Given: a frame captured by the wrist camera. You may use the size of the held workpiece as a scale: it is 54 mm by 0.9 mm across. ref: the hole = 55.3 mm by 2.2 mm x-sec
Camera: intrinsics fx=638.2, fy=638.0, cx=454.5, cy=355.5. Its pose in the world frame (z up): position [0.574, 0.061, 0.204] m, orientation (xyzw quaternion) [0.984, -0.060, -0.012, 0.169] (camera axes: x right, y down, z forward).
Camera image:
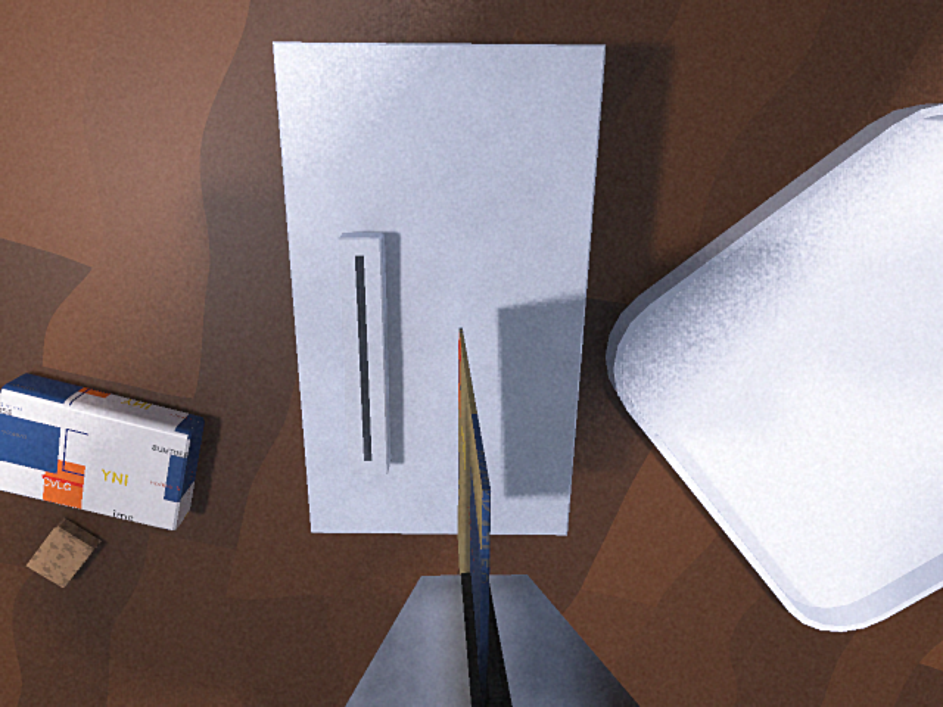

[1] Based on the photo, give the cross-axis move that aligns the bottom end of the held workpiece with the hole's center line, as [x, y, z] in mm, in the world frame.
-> [-22.3, 17.3, 0.0]
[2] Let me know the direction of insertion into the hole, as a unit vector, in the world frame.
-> [0.00, 0.00, -1.00]
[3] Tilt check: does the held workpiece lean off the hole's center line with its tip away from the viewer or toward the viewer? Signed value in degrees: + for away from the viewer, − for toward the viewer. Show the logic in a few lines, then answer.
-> If it were straight, the held workpiece would be seen about 27° from end-on
It's seen about 21° from end-on
Its tail end leans 27 - 21 = 6° toward the viewer, so its tip points away from the viewer
Answer: 6
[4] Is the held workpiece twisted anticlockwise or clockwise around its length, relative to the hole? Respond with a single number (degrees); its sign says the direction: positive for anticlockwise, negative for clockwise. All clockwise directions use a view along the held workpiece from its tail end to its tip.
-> 0
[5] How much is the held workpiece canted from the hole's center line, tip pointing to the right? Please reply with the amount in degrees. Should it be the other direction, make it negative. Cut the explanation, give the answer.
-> 0
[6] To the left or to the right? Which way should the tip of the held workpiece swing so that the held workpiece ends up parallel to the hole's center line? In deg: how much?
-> 0°
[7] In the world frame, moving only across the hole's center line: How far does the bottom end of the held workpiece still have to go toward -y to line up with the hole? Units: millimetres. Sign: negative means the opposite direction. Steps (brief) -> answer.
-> Move to the right ≈ -26.5 mm, along [0.95, -0.30, 0.00]
Move away from the viewer ≈ -9.9 mm, along [-0.30, -0.95, 0.00]
y: -26.5 × -0.3 + -9.9 × -0.95 = 17.4 mm
Answer: -17.4
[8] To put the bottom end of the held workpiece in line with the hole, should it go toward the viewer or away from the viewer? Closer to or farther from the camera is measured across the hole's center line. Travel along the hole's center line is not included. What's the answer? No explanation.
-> Toward
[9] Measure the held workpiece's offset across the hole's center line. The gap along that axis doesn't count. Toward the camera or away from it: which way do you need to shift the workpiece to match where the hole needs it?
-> Toward
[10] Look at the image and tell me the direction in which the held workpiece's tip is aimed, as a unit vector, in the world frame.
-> [-0.04, -0.10, -0.99]
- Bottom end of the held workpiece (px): [460, 436]
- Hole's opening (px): [363, 364]
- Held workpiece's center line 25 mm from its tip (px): [463, 480]
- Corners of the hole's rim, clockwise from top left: [354, 256], [363, 256], [371, 460], [363, 460]
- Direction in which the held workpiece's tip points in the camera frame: [-0.02, -0.24, 0.97]
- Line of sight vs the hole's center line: 22°
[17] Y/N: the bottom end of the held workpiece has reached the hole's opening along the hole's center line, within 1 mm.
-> No
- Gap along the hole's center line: 11.4 mm
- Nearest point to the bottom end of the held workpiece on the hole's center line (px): [357, 381]
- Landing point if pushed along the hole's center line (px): [459, 416]
